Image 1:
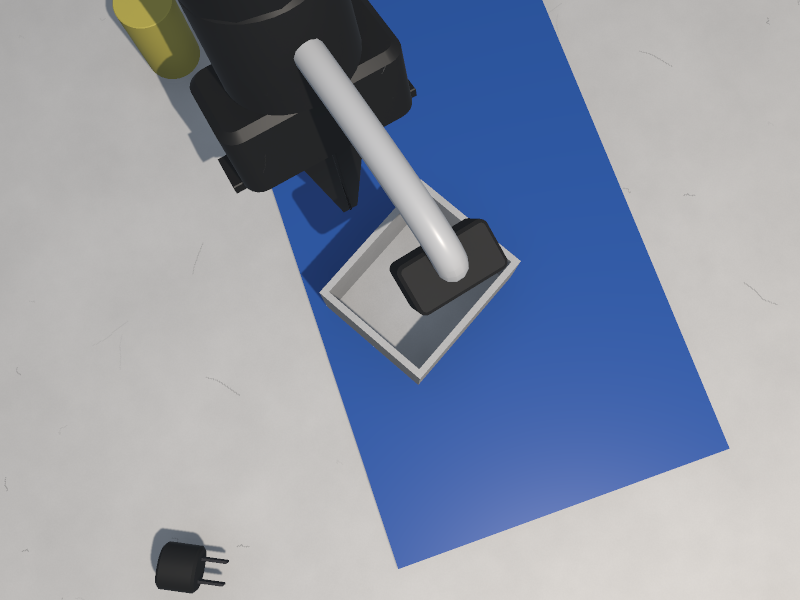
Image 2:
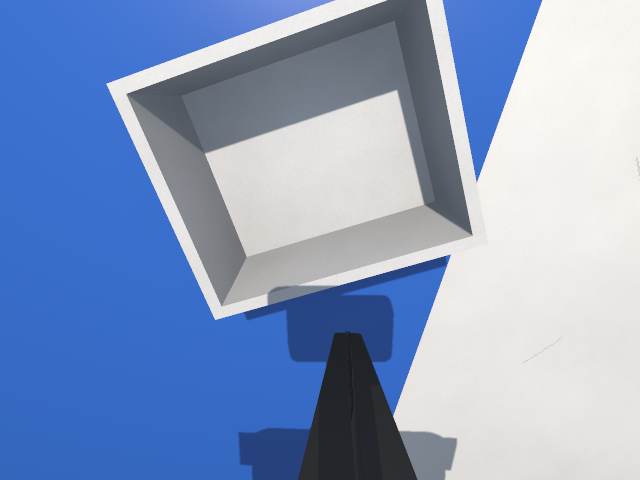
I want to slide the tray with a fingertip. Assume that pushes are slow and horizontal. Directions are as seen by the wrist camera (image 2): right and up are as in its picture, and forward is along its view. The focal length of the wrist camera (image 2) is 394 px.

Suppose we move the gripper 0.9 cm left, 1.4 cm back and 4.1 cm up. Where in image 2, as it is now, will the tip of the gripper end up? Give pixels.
[322, 222]

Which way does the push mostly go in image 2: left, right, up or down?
up

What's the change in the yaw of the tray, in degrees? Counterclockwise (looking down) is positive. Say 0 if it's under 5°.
0

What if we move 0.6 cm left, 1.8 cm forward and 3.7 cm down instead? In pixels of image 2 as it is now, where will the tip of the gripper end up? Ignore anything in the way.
[328, 419]

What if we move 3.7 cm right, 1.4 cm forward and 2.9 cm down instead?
[438, 404]

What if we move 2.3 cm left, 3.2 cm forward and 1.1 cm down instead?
[290, 344]
